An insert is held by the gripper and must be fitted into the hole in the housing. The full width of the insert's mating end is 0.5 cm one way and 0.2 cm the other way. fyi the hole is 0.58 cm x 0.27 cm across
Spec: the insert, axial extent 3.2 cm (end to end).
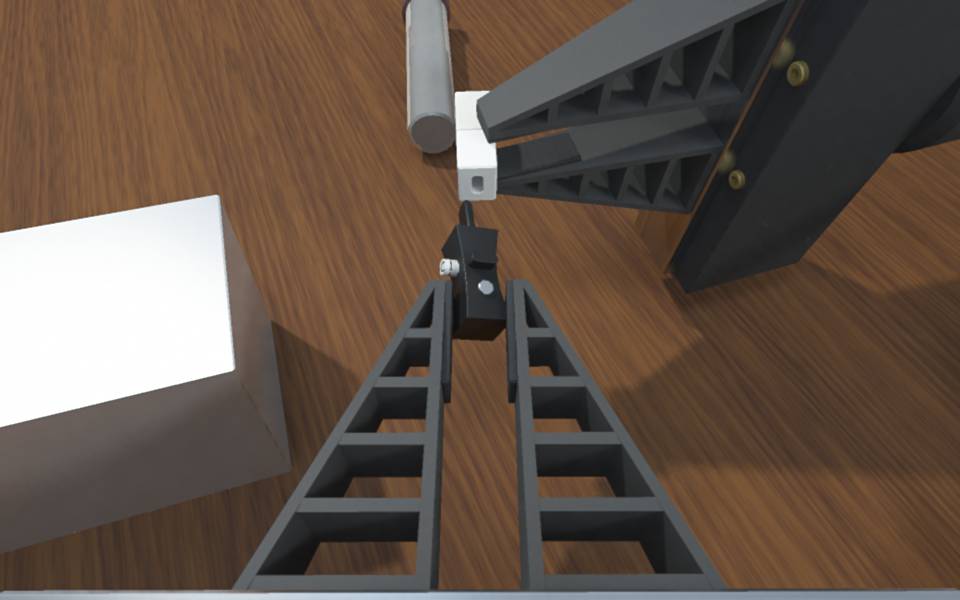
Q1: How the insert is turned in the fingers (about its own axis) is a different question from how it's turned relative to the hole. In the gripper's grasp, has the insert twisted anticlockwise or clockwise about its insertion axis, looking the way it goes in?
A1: Clockwise

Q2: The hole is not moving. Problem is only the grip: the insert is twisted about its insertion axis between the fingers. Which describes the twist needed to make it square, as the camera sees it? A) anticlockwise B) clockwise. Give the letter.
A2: A

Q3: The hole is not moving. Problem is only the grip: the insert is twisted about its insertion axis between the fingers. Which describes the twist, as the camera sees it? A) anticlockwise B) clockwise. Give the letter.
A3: B

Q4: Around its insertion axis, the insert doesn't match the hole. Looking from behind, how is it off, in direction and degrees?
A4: Clockwise by 21°

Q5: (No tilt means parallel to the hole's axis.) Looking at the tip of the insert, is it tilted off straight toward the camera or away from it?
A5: Toward

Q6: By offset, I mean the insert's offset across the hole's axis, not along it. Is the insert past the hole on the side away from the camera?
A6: Yes

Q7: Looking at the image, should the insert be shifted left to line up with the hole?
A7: No

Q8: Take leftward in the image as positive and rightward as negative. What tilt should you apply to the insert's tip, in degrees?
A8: -4°

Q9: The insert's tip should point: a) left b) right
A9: b

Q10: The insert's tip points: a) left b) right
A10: a
